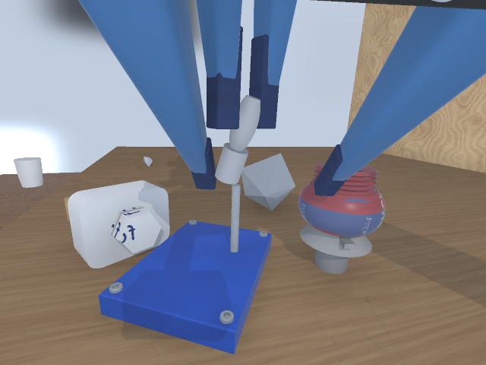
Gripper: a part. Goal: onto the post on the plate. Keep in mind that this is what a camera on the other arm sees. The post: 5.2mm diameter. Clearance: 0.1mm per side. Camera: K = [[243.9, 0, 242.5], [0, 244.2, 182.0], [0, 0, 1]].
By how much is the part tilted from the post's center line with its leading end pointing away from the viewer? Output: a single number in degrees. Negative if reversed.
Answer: 11
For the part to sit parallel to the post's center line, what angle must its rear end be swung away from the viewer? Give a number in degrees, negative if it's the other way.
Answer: 11
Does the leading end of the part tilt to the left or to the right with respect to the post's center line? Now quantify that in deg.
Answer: left, 16 degrees
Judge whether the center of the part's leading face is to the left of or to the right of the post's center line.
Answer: left
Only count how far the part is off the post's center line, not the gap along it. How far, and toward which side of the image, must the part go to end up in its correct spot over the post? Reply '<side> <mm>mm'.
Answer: right 5mm
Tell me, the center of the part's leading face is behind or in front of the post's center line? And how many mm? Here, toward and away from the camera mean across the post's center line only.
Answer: in front, 36 mm
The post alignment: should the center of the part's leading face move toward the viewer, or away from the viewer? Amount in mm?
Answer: away, 36 mm
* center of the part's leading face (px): (226, 178)
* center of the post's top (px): (236, 185)
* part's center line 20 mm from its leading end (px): (240, 137)
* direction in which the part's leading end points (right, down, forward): [-0.31, 0.85, 0.42]
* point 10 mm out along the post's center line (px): (236, 169)
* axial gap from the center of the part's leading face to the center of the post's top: 14 mm
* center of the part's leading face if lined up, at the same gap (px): (237, 163)
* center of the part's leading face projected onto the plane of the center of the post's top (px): (225, 206)
